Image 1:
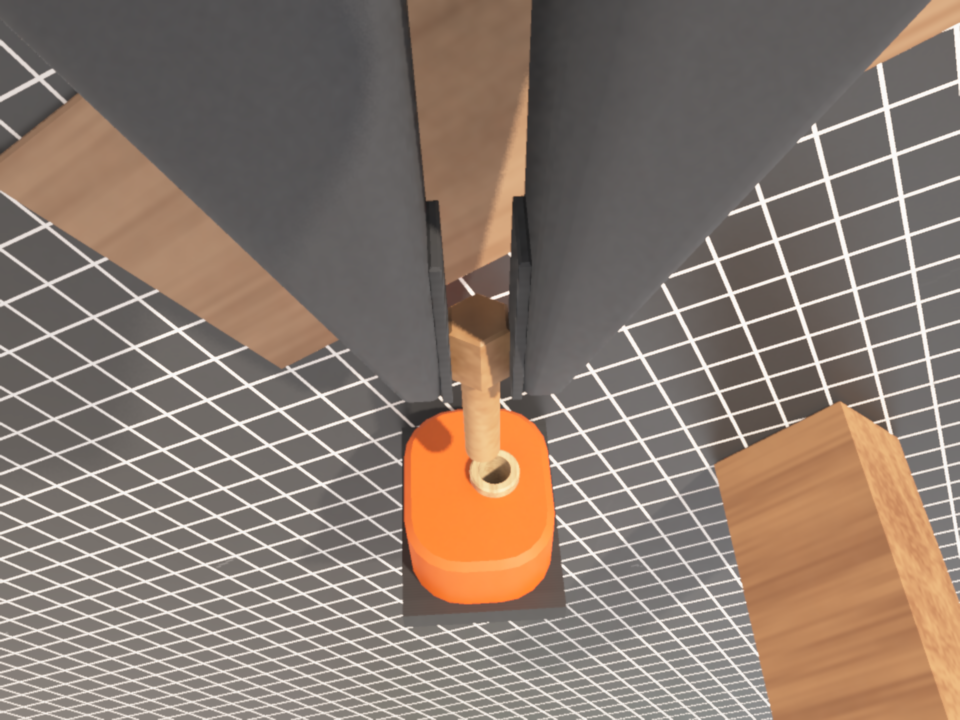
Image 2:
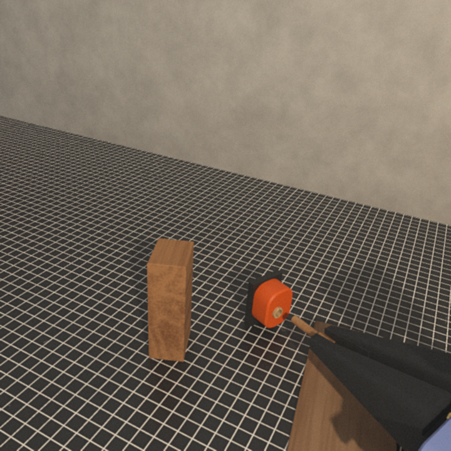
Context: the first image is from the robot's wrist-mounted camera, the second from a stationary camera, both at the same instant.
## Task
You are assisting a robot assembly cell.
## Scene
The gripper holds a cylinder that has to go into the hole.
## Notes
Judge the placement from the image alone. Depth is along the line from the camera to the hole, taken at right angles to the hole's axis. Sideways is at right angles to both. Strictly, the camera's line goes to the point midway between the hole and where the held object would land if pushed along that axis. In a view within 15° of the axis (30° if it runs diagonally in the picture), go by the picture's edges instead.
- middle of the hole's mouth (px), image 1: (494, 469)
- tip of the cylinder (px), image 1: (482, 447)
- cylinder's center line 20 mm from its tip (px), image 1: (480, 382)
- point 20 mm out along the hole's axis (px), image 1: (493, 412)
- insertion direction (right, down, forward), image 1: [0.02, 0.59, 0.81]
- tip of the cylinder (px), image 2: (293, 318)
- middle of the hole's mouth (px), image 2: (278, 313)
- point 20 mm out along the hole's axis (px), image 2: (296, 327)
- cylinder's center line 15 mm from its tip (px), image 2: (308, 329)
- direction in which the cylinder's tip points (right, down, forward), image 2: [-0.61, -0.41, 0.68]
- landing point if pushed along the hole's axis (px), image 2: (281, 309)
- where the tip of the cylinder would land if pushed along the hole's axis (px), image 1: (483, 485)

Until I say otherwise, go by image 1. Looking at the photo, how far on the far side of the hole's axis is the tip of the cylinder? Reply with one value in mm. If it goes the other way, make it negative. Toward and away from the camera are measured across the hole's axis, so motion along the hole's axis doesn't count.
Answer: -3.3

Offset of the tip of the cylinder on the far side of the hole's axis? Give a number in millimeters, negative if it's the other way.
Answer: -3.3

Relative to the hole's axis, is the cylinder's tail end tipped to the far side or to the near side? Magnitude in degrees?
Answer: 0°

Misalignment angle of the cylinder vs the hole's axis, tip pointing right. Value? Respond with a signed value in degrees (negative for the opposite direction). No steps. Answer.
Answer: 0

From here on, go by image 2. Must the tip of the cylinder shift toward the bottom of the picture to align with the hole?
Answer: yes

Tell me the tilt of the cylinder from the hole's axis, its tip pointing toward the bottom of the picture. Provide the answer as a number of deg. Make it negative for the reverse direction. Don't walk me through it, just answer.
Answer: 0
